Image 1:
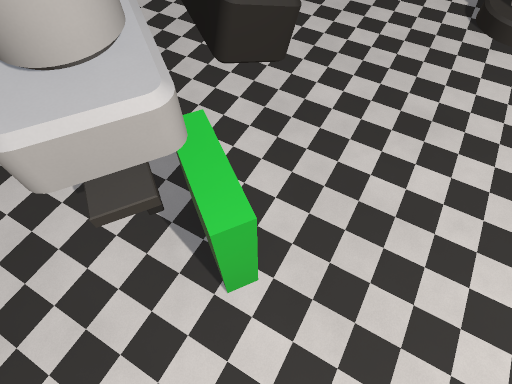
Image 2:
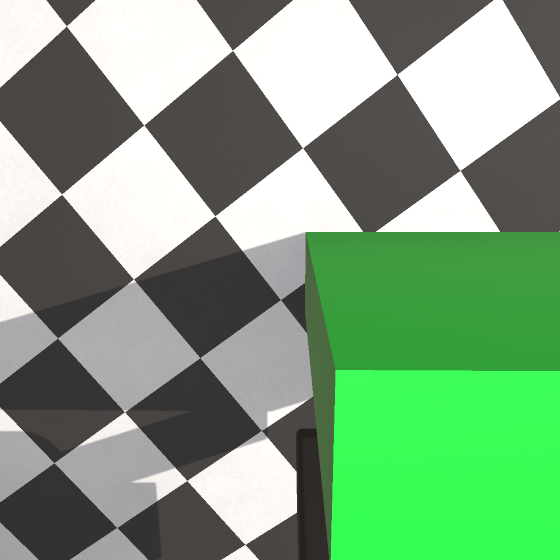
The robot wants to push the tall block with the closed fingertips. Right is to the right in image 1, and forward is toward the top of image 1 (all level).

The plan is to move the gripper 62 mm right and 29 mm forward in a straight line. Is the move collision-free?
No.
